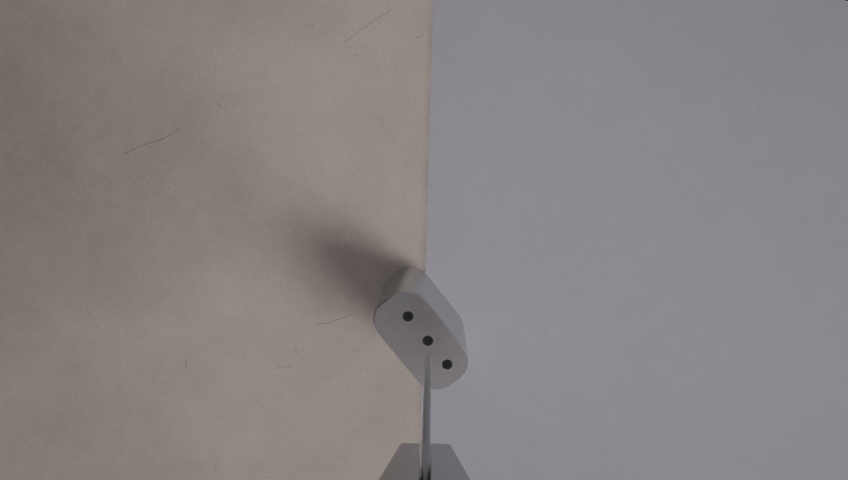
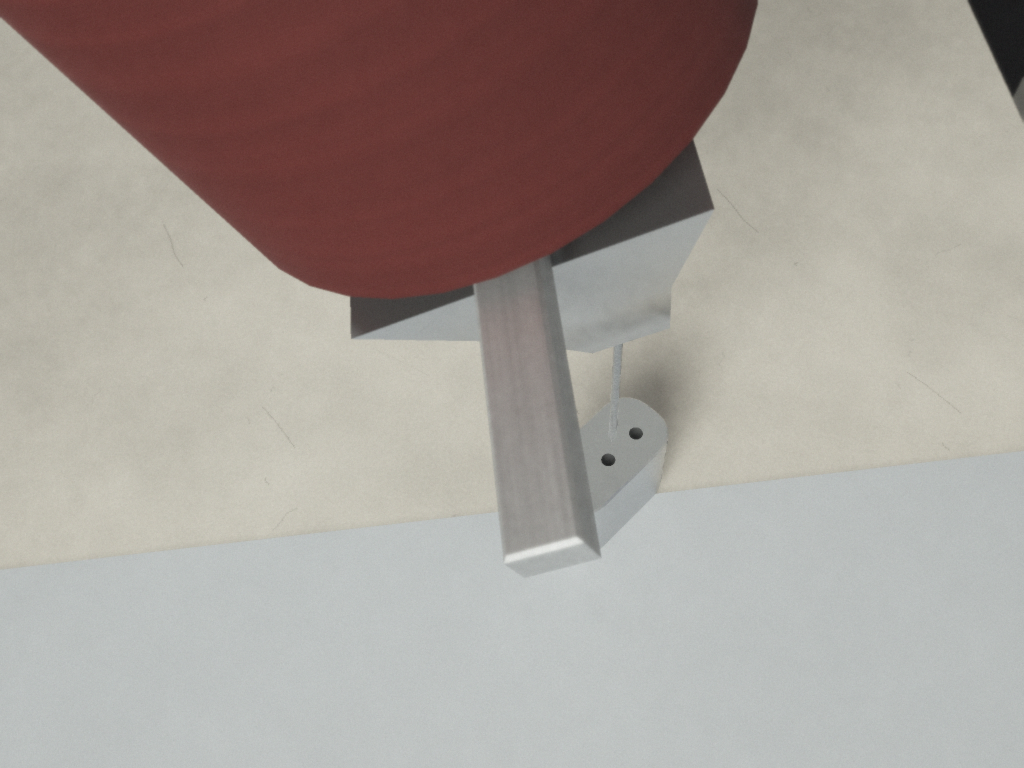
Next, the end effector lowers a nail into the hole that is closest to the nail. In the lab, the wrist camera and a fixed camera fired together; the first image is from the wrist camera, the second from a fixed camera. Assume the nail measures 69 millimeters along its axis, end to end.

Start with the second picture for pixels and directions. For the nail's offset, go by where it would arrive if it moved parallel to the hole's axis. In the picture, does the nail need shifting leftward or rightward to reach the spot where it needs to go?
It needs shifting leftward.
